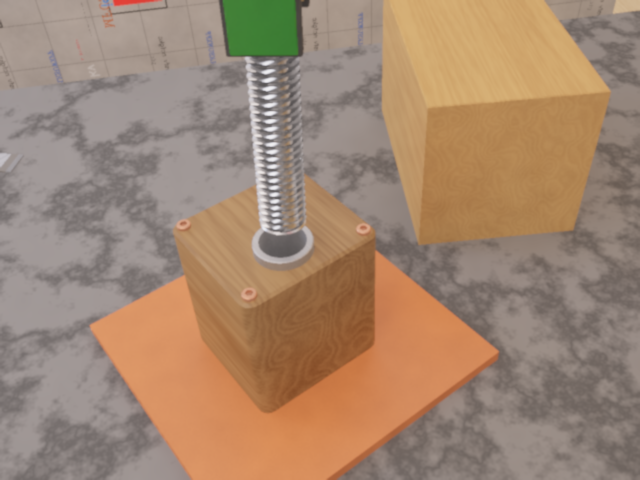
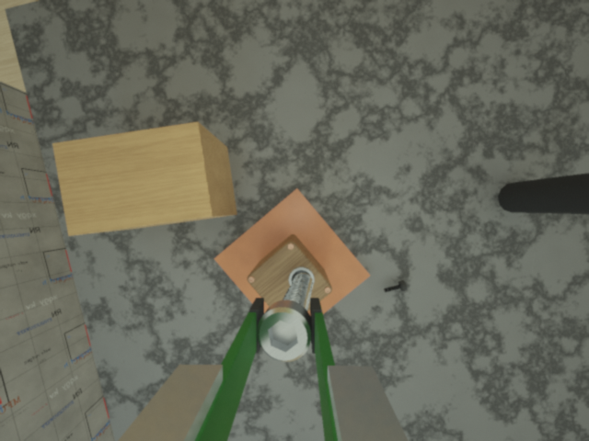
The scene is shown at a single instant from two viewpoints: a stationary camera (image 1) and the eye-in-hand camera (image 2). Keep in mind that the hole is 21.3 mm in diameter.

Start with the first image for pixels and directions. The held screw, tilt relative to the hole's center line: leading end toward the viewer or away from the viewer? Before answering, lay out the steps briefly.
If it were straight, the held screw would be seen about 48° from end-on
It's seen about 55° from end-on
Its rear end leans 55 - 48 = 7° away from the viewer, so its leading end points toward the viewer
Answer: Toward
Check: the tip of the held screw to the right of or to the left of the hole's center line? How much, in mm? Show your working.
Leading end at (283, 223), hole at (282, 240)
Gap along the axis ≈ 12.0 mm
Pushed straight in, it lands at (285, 243)
Its miss has a component of 2.5 px to the right
Scale that way ≈ 2.31 px/mm
Offset = 2.5 / 2.31 = 1.1 mm
Answer: Right, 1.1 mm
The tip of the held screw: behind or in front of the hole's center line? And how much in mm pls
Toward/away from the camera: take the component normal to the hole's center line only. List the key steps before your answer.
The first image: leading end at (283, 223), hole at (282, 240)
The second image: leading end at (303, 282), hole at (301, 280)
Let g be the gap along the axis, d the offset away from the first image's camera, and s the offset to the right in the first image
s ≈ 1.1 mm
In the first image it looks 7.2 mm out along the axis: 0.73 g + 0.68 d = 7.2
In the second image it looks 2.0 mm across the axis (right is positive): -0.99 d - 0.14 s = 2.0
Solving: g = 11.9 mm, d = -2.2 mm
Answer: In front, 2.2 mm
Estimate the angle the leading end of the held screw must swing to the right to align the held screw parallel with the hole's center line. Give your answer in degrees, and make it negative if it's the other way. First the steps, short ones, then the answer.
Leading end at (283, 223)
50 mm back along its center line: (276, 114)
If it were straight, that would be at (271, 123)
The difference has a component of 5.5 px to the right
At about 2.68 px/mm, that's 5.5 / 2.68 = 2.1 mm
Its rear end leans asin(2.1 / 50) = 2° that way, so its leading end points to the left
Answer: 2
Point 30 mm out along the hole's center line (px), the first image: (276, 186)
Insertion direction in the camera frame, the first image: [0.05, 0.72, 0.69]
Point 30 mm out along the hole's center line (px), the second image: (301, 289)
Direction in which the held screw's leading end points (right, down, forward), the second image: [0.14, -0.02, 0.99]
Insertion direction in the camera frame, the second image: [0.02, -0.04, 1.00]
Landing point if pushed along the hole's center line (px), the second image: (303, 278)
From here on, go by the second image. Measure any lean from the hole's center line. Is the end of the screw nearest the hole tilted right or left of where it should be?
right
